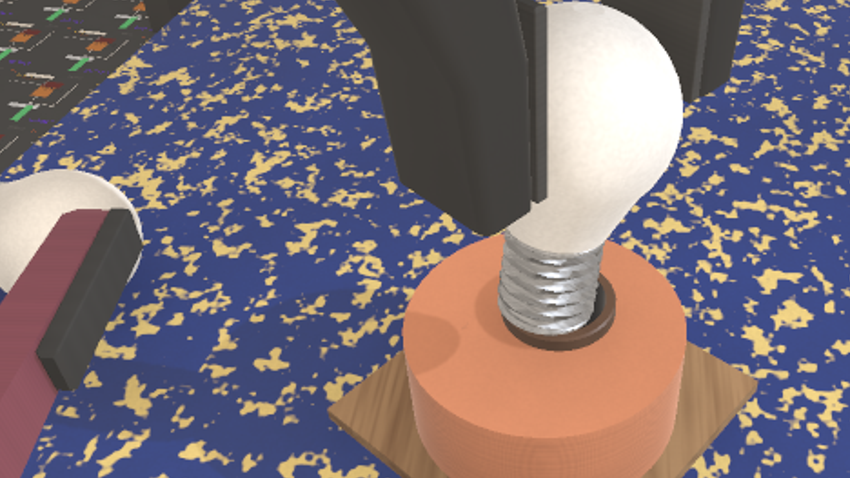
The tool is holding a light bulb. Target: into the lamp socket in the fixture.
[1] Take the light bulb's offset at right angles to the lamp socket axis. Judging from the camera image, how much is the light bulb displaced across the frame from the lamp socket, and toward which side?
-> 2.5 mm toward the left
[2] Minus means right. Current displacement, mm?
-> 2.5 mm
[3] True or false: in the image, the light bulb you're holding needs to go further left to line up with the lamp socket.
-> False
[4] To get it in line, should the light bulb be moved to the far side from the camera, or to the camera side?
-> To the far side from the camera, 12.7 mm.
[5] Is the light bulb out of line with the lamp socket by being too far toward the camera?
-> Yes
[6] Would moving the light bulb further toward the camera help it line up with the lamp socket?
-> No
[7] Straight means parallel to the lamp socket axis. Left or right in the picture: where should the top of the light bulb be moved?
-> Left
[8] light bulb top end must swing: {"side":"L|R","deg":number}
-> {"side":"L","deg":7}
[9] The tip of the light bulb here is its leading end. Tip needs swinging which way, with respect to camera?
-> Away from the camera.
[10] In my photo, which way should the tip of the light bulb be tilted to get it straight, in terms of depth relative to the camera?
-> Away from the camera
